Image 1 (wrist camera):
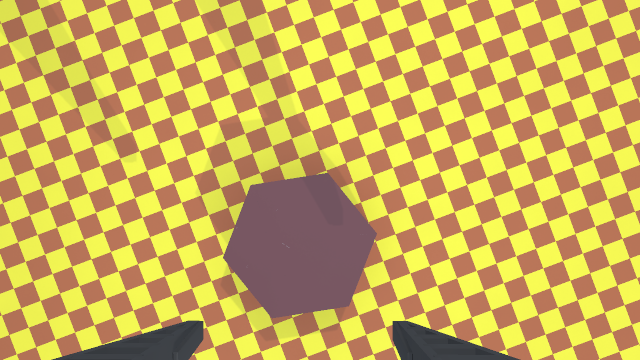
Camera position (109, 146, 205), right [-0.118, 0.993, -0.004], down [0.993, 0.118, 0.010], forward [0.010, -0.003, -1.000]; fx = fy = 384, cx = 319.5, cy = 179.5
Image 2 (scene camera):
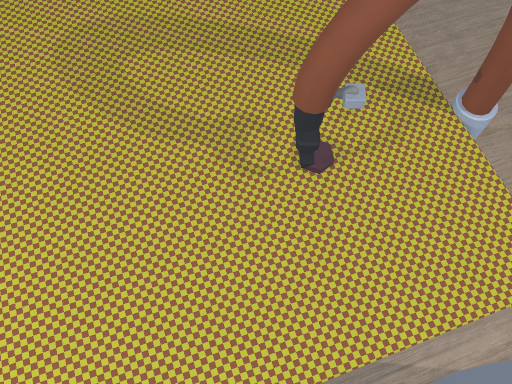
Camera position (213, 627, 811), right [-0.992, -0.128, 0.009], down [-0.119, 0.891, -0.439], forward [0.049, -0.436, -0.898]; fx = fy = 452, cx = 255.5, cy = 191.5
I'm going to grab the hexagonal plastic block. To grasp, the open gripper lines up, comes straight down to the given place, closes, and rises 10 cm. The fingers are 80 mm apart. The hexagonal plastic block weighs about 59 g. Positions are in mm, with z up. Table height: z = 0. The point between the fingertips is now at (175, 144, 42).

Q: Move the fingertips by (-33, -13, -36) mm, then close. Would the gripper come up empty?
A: Yes

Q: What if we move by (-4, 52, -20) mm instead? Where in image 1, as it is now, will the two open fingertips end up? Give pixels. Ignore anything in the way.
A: (325, 316) and (494, 317)

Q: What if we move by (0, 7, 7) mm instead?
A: (216, 338) and (413, 338)
